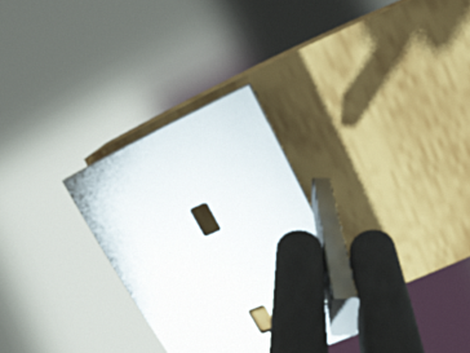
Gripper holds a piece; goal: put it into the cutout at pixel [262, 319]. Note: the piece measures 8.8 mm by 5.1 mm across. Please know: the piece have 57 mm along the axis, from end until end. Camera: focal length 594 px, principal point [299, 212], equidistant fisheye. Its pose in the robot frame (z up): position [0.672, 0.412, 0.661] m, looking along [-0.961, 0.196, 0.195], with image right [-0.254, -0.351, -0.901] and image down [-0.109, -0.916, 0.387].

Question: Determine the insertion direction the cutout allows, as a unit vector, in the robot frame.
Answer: [-0.87, 0.50, 0.00]
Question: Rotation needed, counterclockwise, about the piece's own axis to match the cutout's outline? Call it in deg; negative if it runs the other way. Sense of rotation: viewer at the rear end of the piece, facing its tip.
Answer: 26
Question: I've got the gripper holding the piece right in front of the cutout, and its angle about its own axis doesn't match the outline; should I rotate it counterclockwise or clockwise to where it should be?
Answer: Rotate it 26° counterclockwise.
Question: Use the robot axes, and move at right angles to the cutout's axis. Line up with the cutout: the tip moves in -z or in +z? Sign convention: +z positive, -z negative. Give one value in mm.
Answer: 33.3
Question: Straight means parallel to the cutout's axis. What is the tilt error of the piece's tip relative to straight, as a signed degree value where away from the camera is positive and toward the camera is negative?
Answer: -4°
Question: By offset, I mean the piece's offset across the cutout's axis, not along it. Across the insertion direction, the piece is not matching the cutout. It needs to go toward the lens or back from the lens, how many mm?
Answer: Back from the lens, 43.2 mm.
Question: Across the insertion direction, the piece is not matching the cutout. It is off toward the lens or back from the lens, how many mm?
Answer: Toward the lens, 43.2 mm.
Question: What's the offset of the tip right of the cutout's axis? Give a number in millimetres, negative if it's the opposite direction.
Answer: 11.6
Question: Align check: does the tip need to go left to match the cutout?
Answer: Yes
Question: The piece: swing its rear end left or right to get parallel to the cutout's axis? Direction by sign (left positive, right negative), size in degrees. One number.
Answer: 6
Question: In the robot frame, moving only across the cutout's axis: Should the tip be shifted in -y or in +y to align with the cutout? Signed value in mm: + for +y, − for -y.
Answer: -25.9
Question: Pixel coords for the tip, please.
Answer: [320, 192]
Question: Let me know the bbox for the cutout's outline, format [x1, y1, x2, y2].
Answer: [246, 303, 278, 335]
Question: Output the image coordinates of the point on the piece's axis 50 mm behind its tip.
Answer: [340, 296]
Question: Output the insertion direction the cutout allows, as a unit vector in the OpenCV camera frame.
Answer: [0.05, -0.36, 0.93]
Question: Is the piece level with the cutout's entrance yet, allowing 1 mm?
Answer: Yes
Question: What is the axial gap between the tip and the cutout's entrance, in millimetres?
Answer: 0.7 mm
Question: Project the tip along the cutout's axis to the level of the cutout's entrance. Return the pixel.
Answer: [321, 191]
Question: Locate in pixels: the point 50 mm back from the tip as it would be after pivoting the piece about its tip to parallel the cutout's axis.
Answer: [317, 277]
